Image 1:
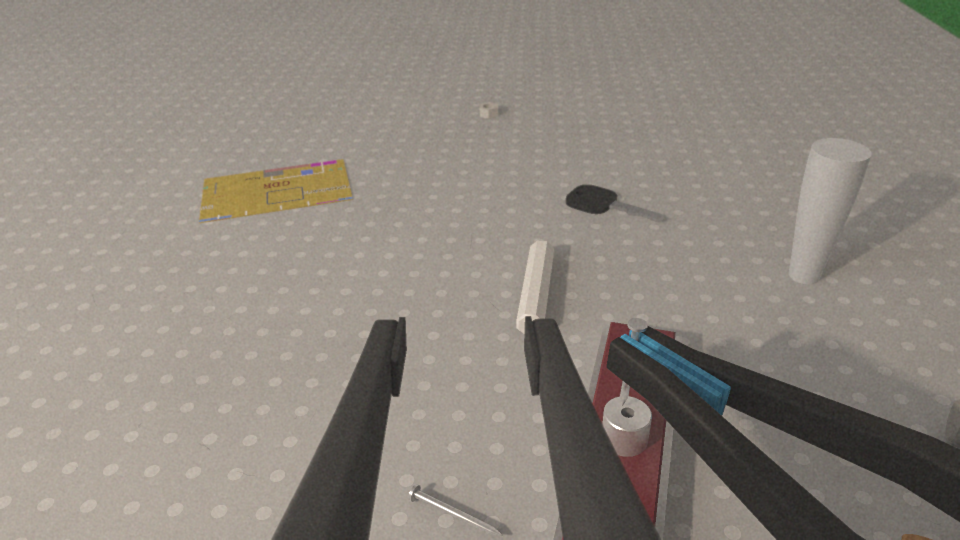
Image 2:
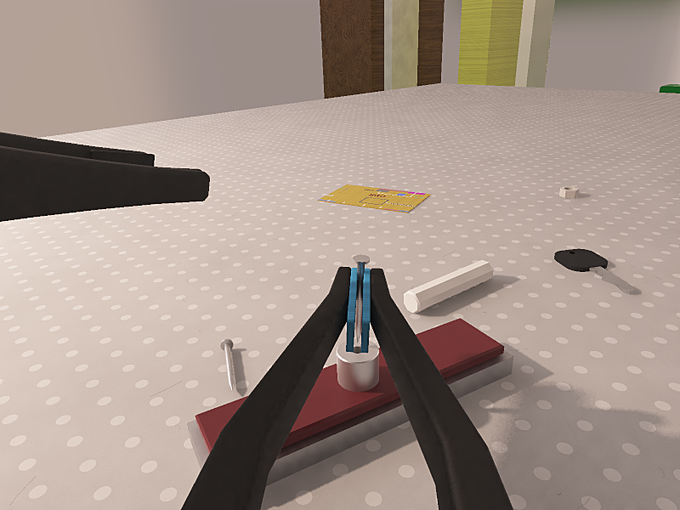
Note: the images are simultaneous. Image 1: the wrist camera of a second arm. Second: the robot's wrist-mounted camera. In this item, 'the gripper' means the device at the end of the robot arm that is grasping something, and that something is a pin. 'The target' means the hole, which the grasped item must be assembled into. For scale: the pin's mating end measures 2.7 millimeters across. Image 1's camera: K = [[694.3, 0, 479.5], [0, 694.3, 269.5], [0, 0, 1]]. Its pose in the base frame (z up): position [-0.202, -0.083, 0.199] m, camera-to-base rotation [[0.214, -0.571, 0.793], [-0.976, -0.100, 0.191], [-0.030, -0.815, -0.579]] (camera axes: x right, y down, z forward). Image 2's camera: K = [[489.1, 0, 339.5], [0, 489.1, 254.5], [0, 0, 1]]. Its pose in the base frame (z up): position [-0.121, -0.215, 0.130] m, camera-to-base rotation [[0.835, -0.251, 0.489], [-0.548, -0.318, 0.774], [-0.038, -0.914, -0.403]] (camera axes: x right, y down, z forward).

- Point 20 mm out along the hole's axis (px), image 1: [633, 368]
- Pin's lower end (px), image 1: [622, 405]
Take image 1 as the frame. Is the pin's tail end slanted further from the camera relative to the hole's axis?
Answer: Yes
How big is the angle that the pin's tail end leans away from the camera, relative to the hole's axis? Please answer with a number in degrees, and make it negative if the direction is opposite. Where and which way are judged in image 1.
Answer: 3
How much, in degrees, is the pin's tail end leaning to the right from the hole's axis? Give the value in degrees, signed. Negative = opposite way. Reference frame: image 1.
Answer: 2
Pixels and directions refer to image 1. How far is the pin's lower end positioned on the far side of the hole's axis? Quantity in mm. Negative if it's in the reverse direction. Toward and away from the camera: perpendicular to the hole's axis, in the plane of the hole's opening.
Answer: 1.3
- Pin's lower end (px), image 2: [357, 342]
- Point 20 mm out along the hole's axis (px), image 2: [356, 301]
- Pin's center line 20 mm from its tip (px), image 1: [631, 359]
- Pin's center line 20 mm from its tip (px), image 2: [359, 295]
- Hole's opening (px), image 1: [627, 412]
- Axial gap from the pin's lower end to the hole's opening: 1.5 mm
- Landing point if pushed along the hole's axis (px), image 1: [621, 408]
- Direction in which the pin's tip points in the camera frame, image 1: [-0.02, 0.83, 0.55]
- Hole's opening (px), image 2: [357, 349]
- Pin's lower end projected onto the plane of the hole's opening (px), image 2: [357, 346]
